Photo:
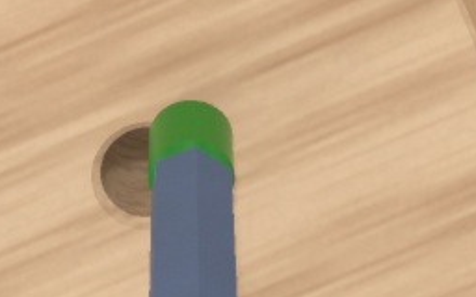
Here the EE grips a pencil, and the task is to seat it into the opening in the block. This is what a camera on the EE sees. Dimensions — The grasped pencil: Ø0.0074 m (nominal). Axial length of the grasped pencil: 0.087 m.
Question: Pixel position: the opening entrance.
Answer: (149, 176)

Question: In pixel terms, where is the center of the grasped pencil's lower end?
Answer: (190, 130)

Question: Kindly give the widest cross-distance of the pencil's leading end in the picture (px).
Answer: 61

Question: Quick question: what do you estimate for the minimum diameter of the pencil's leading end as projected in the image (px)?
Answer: 53

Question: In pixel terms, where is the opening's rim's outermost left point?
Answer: (100, 180)

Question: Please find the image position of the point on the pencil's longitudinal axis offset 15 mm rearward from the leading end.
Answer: (191, 225)

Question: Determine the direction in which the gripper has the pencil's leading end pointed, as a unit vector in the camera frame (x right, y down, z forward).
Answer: [0.03, -0.38, 0.92]

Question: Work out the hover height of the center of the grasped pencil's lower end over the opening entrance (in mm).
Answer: 1

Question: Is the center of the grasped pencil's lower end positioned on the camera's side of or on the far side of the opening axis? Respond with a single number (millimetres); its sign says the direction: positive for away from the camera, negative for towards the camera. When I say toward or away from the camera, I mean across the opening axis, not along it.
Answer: -4

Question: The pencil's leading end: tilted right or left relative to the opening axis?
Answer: Right

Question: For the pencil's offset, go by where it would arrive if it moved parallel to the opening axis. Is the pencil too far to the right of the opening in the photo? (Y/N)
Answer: Y

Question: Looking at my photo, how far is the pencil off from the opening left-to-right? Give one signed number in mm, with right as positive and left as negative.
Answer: +4 mm

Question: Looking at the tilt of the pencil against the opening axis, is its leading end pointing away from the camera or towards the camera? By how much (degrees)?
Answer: 9° towards

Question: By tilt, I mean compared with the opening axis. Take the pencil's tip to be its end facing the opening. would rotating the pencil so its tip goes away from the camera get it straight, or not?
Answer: yes
